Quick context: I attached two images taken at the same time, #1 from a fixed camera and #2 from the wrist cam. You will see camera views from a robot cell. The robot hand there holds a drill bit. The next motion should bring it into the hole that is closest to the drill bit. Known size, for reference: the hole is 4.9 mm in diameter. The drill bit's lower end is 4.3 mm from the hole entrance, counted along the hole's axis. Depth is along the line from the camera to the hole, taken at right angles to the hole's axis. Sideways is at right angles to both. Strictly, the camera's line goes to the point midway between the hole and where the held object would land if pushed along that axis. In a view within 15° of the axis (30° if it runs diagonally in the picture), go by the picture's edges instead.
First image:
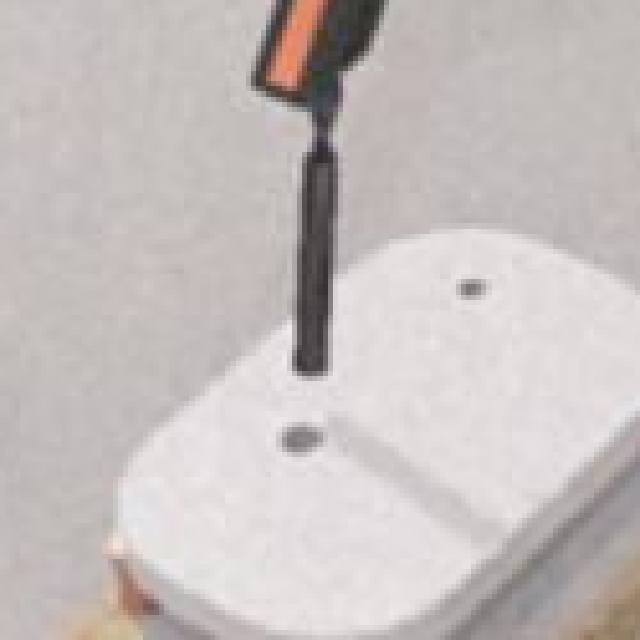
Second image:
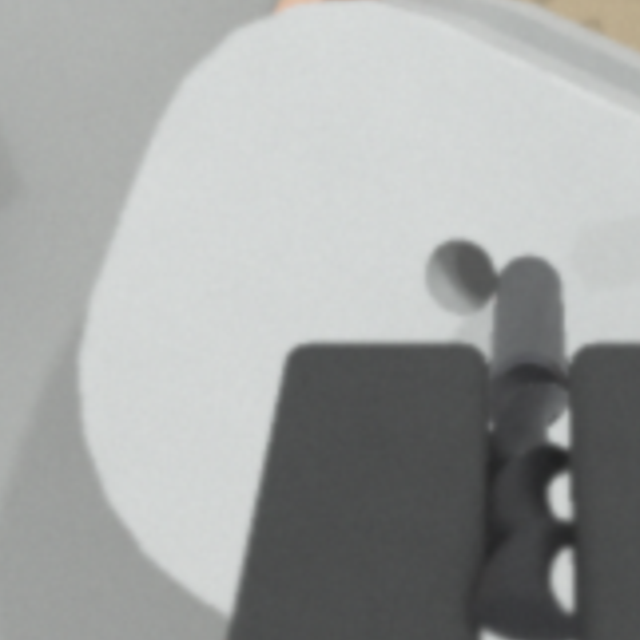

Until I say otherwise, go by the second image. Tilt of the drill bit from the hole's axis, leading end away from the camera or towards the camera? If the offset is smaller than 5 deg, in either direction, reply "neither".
Away

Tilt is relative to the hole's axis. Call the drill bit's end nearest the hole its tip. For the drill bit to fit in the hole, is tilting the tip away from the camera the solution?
No

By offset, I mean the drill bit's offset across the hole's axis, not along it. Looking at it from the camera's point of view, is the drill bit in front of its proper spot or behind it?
front

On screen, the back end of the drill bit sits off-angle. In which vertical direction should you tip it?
Up
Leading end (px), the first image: (310, 372)
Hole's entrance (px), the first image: (300, 439)
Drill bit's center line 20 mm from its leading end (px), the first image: (318, 203)
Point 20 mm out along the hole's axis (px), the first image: (282, 301)
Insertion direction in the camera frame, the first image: [0.05, 0.86, 0.50]
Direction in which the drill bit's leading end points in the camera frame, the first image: [-0.06, 0.98, 0.20]
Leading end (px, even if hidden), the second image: (528, 286)
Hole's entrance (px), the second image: (460, 277)
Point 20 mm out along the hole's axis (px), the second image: (328, 335)
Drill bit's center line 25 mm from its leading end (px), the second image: (528, 391)
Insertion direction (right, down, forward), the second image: [0.34, -0.04, 0.94]
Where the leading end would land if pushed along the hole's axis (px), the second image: (551, 275)
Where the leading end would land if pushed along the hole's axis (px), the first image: (314, 401)

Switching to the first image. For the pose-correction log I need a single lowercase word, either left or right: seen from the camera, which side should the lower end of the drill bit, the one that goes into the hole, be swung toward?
right

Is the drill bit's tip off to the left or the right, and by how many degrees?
The left, 9°
